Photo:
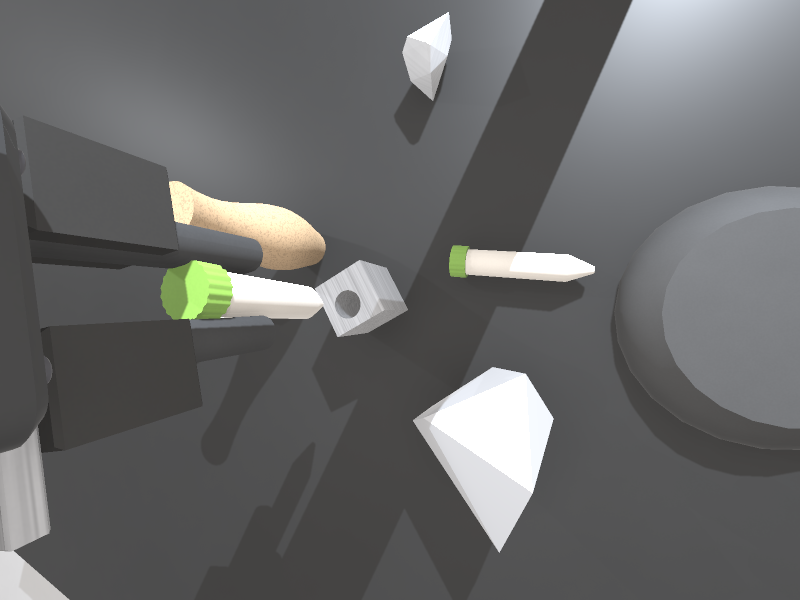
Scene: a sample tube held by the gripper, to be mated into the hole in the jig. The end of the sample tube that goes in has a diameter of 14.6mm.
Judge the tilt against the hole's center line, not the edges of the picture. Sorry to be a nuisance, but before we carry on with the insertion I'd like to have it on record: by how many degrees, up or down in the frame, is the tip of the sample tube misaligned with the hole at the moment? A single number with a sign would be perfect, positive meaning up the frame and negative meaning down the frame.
-2°

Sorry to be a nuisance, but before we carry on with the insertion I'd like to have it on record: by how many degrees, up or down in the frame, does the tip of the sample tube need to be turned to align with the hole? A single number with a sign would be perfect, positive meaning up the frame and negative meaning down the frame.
+2°

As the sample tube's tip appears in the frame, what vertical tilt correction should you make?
Tip tilted up
